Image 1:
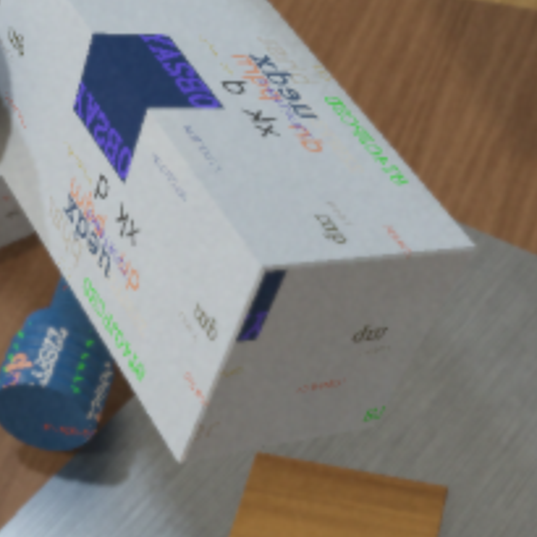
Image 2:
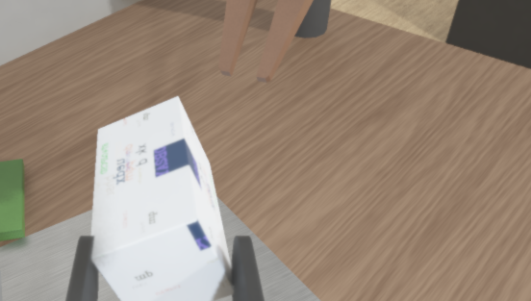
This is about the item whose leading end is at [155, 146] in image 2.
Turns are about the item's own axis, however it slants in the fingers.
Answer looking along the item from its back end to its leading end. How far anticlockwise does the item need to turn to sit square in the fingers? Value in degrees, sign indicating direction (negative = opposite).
-23
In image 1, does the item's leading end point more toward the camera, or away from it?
toward
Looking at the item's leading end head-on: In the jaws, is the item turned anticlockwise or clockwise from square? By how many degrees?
23° clockwise
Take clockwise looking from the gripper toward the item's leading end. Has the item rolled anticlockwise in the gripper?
yes
